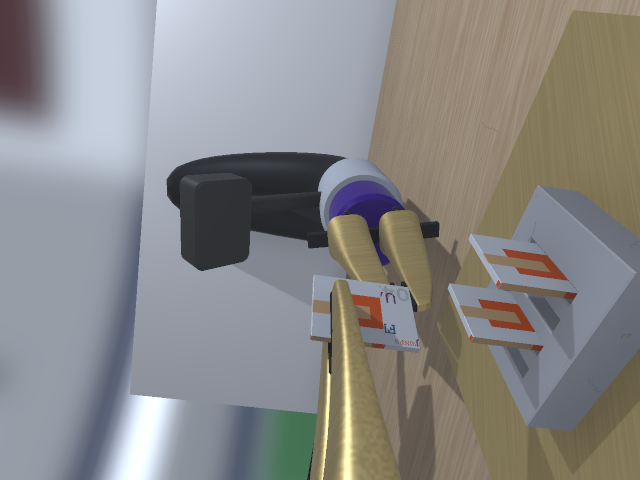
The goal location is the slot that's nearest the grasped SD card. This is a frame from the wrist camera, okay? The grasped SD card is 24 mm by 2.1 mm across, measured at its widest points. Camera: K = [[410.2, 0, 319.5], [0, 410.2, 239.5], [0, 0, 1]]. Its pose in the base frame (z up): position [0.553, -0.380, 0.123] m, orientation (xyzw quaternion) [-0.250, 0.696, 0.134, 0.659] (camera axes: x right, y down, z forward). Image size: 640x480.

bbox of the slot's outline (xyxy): [489, 308, 527, 378]
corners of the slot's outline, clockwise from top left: (494, 308), (527, 368), (521, 378), (489, 317)
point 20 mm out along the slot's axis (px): (446, 333)
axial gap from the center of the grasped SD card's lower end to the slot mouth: 3.09 cm
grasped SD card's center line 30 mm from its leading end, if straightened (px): (318, 305)
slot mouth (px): (506, 340)

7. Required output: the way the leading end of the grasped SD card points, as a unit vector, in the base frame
[0.00, 0.00, -1.00]
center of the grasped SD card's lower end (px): (413, 318)

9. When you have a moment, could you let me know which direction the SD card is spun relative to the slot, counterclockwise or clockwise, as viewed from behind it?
Clockwise

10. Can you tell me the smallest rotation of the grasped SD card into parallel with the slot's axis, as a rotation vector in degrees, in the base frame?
[0, 0, 0]
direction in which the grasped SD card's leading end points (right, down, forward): [0.99, 0.14, 0.10]
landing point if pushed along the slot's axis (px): (506, 330)
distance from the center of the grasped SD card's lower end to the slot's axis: 0.33 cm
